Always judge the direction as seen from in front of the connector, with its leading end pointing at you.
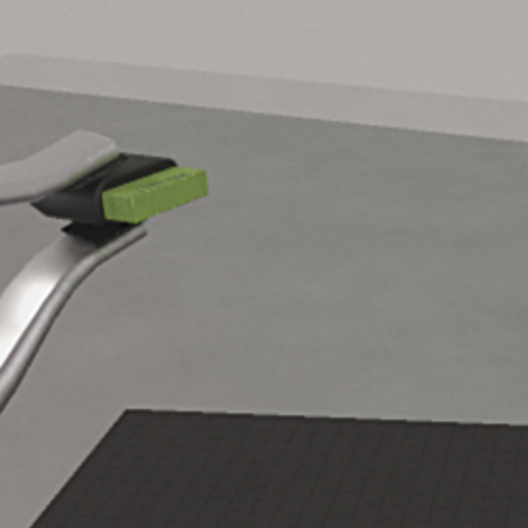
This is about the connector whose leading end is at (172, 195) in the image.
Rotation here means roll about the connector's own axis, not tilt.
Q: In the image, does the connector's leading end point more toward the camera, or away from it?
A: toward
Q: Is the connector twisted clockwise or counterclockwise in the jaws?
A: clockwise
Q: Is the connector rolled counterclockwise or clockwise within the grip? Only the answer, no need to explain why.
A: clockwise
